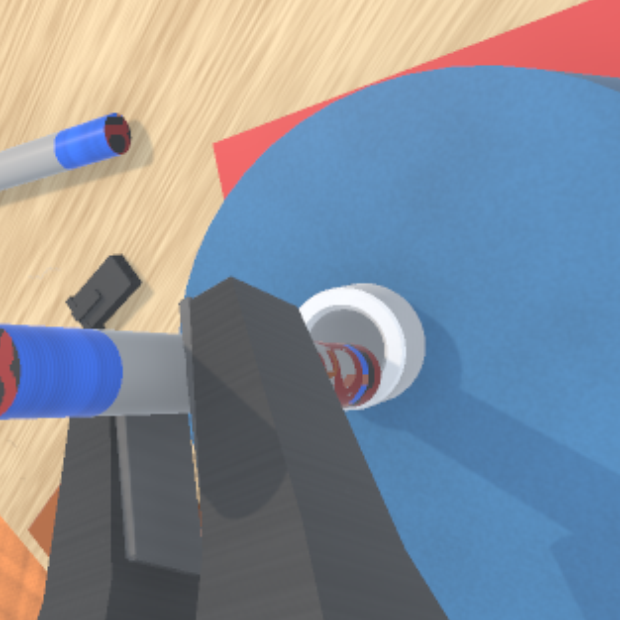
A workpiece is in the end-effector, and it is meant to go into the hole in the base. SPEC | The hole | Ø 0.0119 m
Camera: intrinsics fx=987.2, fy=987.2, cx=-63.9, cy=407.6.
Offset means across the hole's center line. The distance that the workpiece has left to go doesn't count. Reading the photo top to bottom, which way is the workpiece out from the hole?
Toward the bottom

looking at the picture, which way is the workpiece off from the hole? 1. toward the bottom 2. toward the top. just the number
1

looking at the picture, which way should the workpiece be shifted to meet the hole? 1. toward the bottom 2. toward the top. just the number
2

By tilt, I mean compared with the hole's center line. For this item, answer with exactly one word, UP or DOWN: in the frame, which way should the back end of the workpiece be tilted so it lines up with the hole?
DOWN

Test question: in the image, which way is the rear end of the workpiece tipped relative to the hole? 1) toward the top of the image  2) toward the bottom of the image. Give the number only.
1

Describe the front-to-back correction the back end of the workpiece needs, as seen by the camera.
Leaning away from the camera
